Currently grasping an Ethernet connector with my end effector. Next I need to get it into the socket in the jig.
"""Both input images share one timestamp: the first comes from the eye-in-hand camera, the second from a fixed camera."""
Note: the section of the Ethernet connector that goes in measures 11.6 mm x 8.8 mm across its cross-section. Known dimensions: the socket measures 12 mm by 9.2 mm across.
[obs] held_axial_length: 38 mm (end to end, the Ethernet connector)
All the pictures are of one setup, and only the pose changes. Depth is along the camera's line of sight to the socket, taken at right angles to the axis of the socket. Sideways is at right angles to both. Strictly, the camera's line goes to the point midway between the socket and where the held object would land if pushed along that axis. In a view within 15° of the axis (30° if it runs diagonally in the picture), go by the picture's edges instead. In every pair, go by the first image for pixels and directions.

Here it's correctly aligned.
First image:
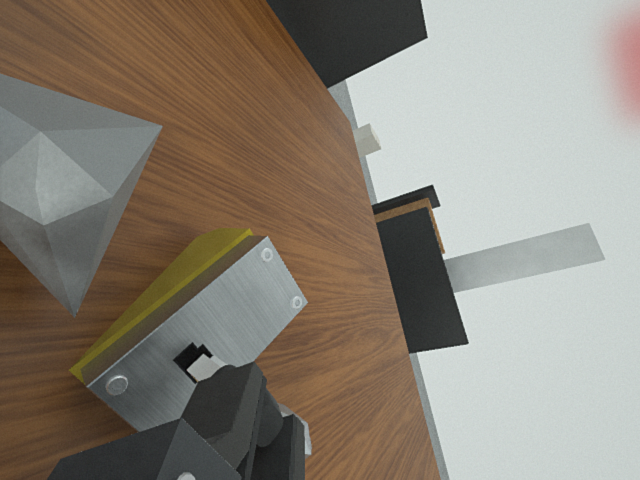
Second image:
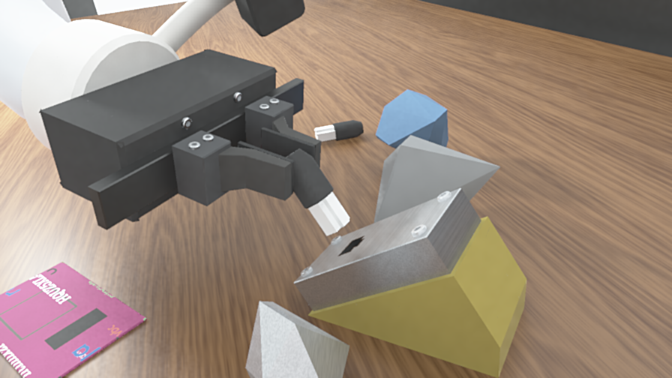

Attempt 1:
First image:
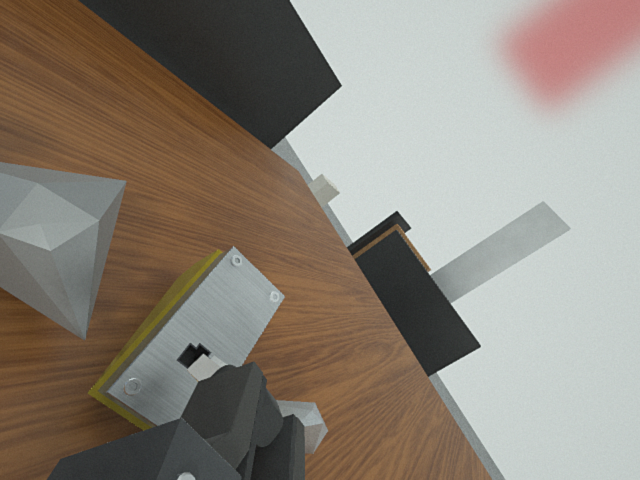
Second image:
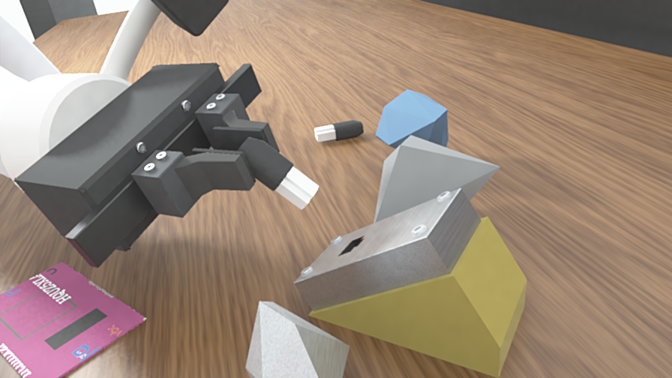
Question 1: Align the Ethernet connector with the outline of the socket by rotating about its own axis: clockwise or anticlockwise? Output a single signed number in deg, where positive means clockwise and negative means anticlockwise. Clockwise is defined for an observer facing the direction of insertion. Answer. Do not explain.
-6

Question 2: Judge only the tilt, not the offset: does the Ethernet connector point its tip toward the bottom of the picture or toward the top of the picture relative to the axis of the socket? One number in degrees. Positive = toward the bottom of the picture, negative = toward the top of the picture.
-19

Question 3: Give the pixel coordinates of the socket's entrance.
(195, 360)

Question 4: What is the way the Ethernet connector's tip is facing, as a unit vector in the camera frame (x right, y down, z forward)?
[-0.66, -0.03, 0.75]

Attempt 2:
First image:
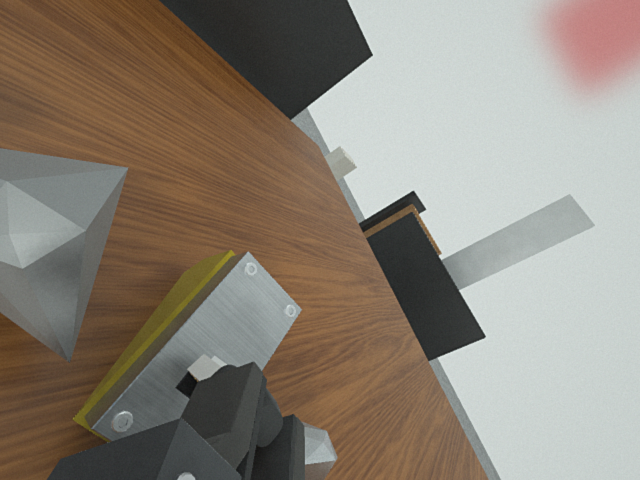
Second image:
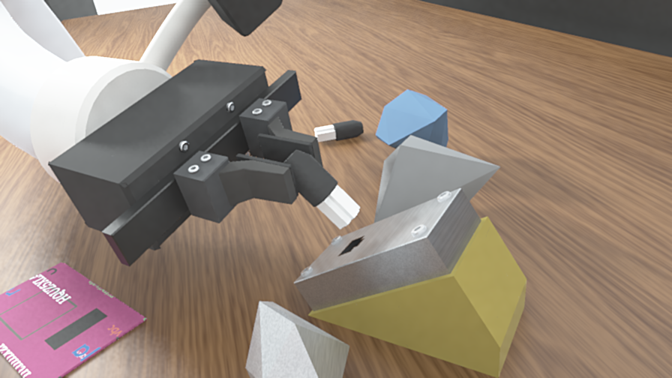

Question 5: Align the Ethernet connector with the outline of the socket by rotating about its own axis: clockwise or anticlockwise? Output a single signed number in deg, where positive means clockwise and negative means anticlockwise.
-8

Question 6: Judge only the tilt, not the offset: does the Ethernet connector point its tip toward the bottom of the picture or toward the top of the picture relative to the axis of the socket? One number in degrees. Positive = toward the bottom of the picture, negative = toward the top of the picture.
-10

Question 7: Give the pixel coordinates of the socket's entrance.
(197, 387)

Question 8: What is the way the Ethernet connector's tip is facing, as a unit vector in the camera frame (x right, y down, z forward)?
[-0.66, -0.03, 0.75]
